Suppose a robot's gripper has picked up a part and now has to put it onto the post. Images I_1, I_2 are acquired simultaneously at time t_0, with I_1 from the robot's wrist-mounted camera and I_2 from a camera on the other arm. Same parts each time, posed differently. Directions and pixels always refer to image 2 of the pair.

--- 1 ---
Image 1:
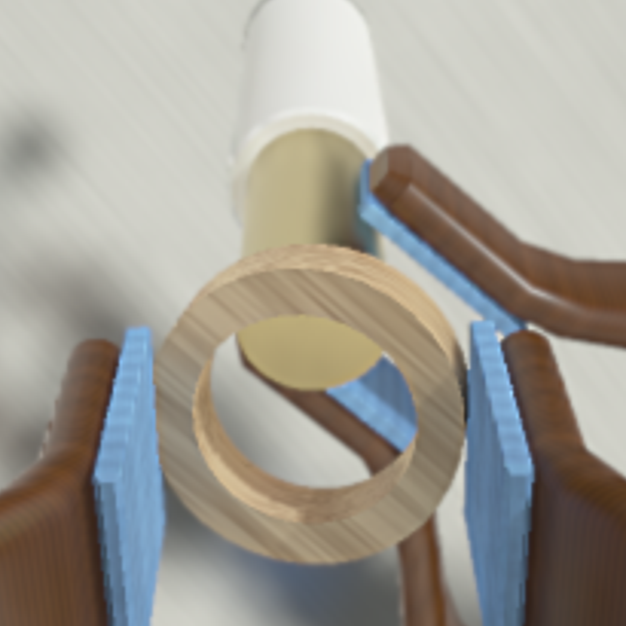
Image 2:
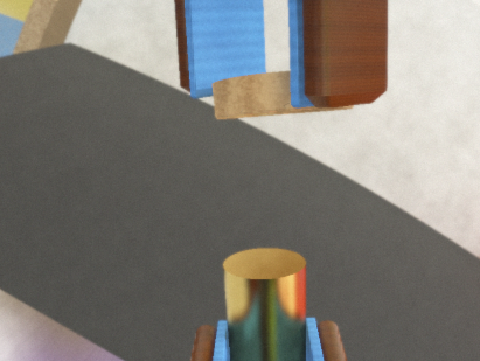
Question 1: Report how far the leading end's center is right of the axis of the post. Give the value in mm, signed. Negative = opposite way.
+4.2
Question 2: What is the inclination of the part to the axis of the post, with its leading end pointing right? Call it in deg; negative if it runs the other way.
+3

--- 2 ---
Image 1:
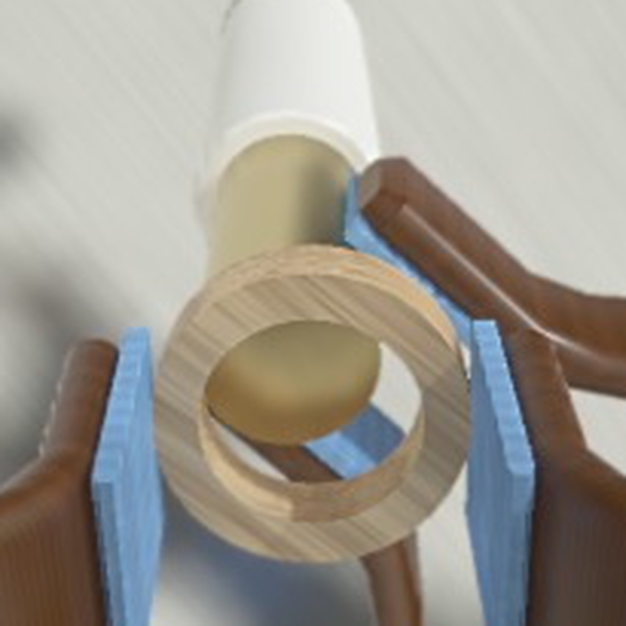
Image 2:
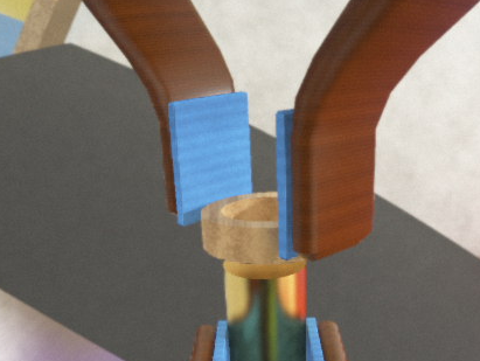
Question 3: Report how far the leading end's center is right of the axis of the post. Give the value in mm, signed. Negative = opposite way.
+1.2
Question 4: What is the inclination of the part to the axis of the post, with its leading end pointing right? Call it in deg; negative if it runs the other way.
0

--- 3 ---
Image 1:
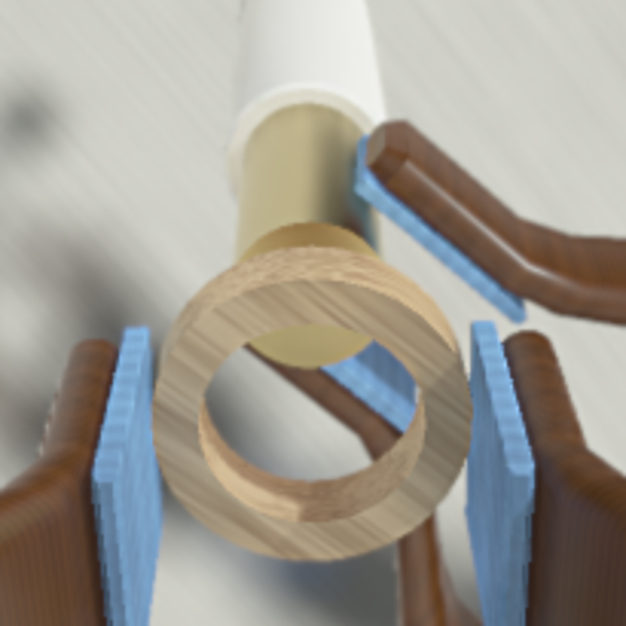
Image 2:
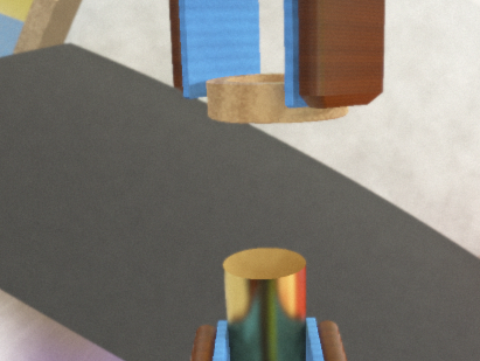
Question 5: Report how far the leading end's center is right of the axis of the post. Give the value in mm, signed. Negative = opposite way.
+3.2
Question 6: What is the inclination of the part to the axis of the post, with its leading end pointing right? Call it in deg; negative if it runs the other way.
0

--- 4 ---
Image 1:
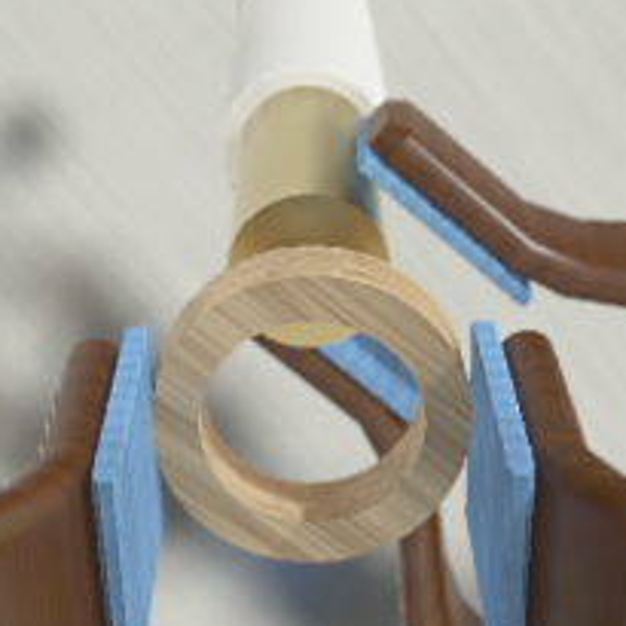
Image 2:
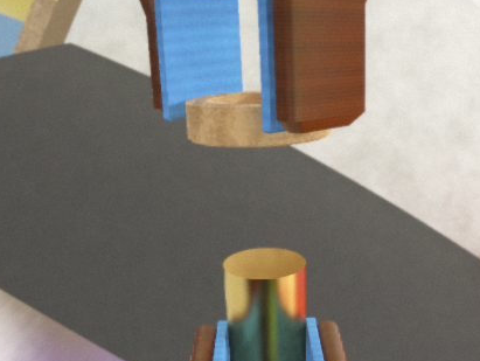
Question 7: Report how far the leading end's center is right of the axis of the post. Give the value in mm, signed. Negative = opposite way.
0.0
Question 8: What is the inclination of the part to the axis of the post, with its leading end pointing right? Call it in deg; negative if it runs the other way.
0

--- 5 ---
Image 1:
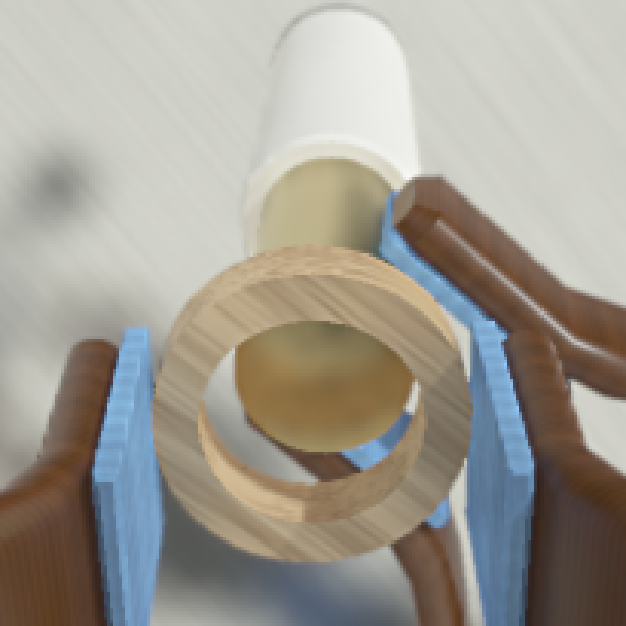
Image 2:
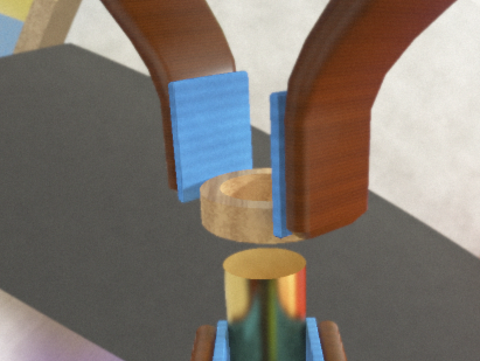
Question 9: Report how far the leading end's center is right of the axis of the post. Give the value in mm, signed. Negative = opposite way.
+0.9
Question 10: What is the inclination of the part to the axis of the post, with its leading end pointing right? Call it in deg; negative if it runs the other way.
-1

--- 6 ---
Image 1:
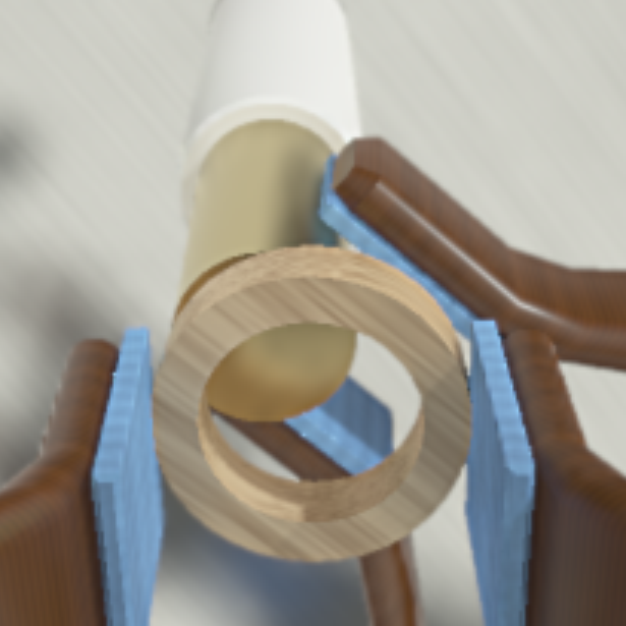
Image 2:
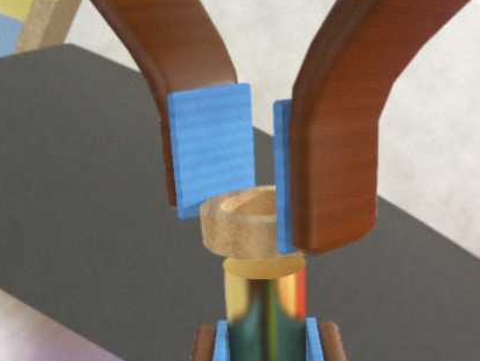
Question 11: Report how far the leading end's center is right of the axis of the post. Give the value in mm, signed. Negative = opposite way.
+1.6
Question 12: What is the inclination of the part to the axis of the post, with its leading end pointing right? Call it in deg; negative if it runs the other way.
+2
